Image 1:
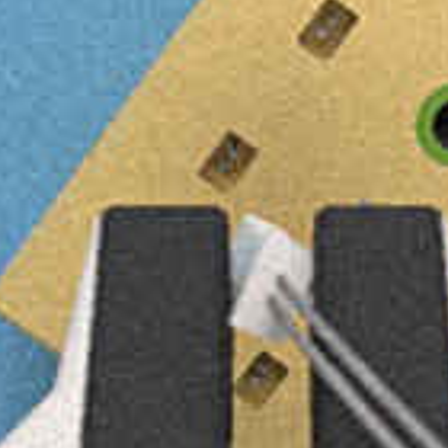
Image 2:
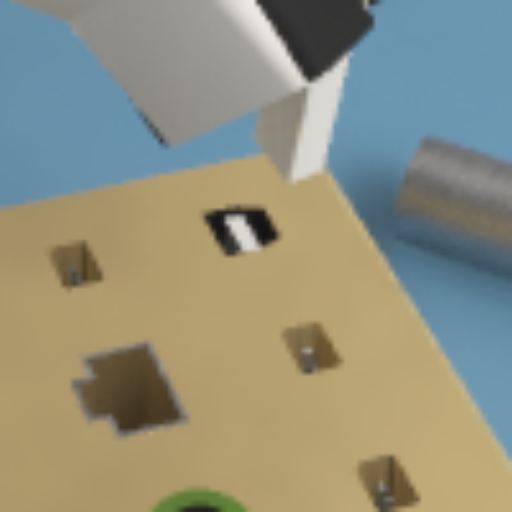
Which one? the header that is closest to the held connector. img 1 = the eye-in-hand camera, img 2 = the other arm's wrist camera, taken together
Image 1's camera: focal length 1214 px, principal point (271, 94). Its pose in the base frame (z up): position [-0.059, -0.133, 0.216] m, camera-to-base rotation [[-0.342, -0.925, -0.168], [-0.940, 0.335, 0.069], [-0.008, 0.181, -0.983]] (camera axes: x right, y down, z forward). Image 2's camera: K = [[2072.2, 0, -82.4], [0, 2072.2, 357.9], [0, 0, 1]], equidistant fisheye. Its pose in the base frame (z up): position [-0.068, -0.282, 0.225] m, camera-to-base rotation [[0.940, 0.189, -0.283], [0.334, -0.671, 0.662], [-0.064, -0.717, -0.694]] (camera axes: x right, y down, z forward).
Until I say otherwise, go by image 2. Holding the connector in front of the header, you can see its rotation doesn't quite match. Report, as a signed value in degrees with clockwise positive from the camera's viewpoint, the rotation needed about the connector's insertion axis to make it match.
+12 degrees

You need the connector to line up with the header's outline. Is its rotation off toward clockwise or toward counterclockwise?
It's off toward counterclockwise.

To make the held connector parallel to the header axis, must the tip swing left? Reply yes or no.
No

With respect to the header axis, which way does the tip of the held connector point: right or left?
Left

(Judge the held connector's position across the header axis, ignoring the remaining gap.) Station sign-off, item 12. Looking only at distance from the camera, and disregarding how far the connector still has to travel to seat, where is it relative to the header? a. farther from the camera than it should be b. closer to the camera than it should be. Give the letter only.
b

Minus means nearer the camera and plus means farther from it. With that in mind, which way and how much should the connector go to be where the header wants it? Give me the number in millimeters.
+2.1 mm

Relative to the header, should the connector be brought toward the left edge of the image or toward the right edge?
It should be brought toward the right edge.

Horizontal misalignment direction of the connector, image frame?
left

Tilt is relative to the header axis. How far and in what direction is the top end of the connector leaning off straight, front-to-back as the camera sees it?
10° toward the camera

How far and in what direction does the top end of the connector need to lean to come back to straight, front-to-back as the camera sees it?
10° away from the camera

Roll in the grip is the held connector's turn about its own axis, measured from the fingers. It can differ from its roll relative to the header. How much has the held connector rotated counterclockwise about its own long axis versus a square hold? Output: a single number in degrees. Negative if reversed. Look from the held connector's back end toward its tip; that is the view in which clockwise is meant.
-24
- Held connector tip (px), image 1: (251, 251)
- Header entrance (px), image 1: (227, 162)
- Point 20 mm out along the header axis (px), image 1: (220, 204)
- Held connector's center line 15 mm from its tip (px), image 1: (265, 272)
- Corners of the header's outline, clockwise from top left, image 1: (229, 129), (260, 151), (226, 196), (195, 174)
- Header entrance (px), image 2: (310, 347)
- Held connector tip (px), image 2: (287, 155)
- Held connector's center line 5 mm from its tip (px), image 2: (294, 123)
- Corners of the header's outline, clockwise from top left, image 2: (278, 330), (318, 321), (343, 365), (302, 374)
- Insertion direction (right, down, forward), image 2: [0.06, 0.72, 0.69]
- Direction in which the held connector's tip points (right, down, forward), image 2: [0.00, 0.57, 0.82]
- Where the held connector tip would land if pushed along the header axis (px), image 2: (273, 357)
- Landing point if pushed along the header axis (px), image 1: (257, 182)
